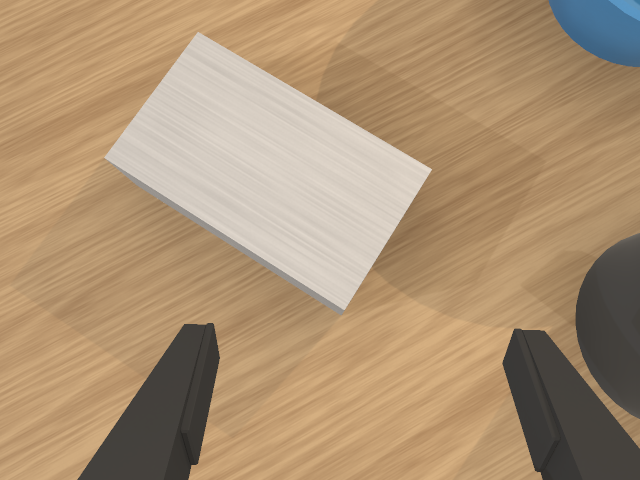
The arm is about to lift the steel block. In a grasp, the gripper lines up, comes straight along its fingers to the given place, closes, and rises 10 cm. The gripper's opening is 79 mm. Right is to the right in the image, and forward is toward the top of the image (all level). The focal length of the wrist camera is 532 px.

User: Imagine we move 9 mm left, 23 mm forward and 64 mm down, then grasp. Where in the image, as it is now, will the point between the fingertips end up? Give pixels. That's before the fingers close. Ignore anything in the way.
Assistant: (328, 284)

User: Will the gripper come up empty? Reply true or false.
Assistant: true
